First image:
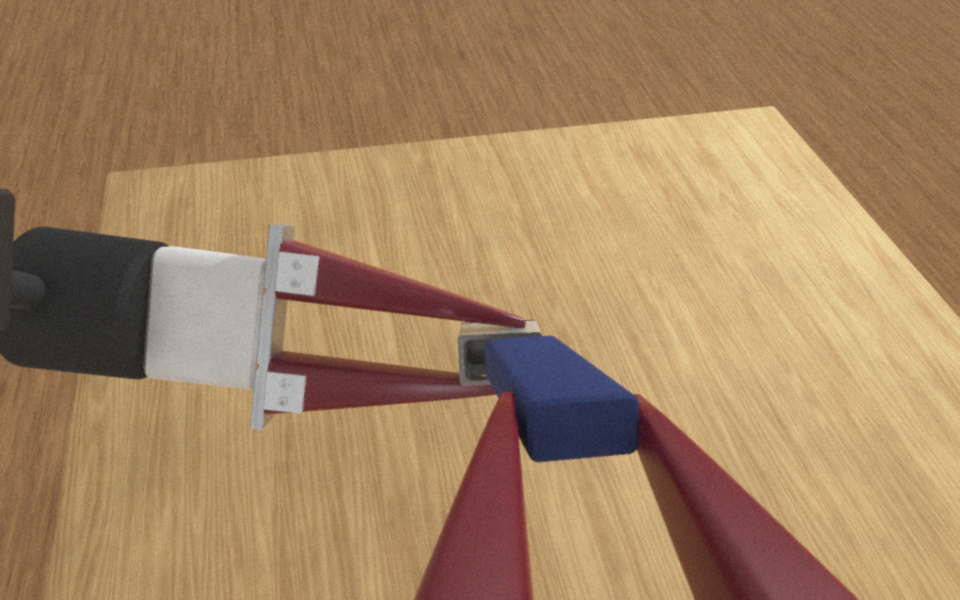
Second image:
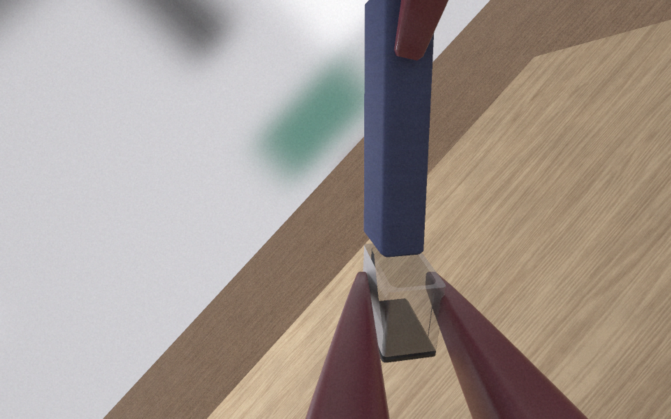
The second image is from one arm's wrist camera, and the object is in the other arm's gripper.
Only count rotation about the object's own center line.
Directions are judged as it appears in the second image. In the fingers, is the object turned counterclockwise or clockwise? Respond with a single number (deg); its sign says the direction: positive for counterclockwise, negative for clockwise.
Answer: 3
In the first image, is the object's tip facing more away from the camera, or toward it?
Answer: away
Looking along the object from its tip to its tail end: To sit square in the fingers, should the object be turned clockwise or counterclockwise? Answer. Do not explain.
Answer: counterclockwise
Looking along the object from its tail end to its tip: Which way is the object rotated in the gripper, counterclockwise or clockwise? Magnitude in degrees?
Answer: 3 degrees counterclockwise
